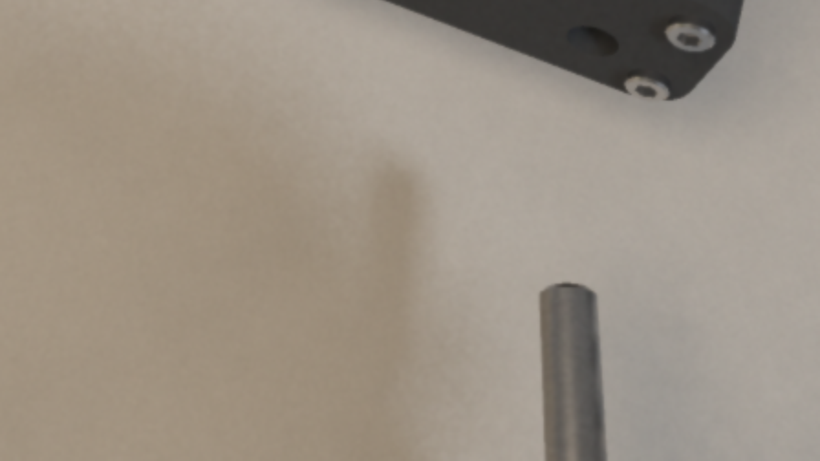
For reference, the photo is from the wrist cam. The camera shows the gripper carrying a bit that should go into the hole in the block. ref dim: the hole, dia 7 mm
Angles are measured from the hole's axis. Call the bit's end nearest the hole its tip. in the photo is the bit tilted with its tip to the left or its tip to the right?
left
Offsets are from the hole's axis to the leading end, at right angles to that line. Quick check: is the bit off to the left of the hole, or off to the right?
It's off to the right.
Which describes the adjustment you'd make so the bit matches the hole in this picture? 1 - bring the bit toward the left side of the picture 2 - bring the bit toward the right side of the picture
1
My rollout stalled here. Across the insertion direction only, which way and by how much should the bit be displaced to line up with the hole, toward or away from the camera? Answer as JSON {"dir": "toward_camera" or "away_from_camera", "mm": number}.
{"dir": "toward_camera", "mm": 1.0}
